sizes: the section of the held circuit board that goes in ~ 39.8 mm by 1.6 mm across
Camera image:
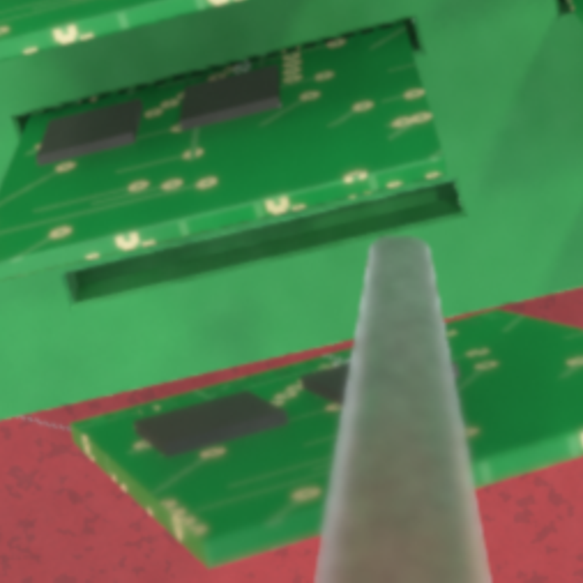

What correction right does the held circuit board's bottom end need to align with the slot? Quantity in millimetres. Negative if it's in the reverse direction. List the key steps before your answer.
Leading end at (293, 372), slot at (261, 244)
Gap along the axis ≈ 27.4 mm
Pushed straight in, it lands at (289, 240)
Its miss has a component of 27.7 px right
Scale that way ≈ 9.69 px/mm
Offset = 27.7 / 9.69 = 2.9 mm
Final answer: -2.9
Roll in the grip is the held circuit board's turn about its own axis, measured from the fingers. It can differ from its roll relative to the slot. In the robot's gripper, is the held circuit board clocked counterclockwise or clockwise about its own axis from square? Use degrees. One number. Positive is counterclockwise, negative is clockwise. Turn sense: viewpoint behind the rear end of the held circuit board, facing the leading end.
+4
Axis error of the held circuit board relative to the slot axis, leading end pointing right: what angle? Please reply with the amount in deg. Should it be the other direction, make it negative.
-18
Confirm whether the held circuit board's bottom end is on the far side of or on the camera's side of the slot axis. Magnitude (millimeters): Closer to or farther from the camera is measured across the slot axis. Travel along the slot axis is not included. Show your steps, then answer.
Leading end at (293, 372), slot at (261, 244)
Gap along the axis ≈ 27.4 mm
Pushed straight in, it lands at (289, 240)
Its miss has a component of 3.6 px towards the camera
Scale that way ≈ 9.05 px/mm
Offset = 3.6 / 9.05 = 0.4 mm
Final answer: 0.4 mm to the camera's side
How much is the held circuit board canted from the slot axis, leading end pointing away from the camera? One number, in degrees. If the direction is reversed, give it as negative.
+20
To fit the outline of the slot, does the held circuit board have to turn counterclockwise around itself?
Yes
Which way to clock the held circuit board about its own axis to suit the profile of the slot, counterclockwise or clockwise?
Counterclockwise
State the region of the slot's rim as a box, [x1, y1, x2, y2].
[63, 181, 463, 305]
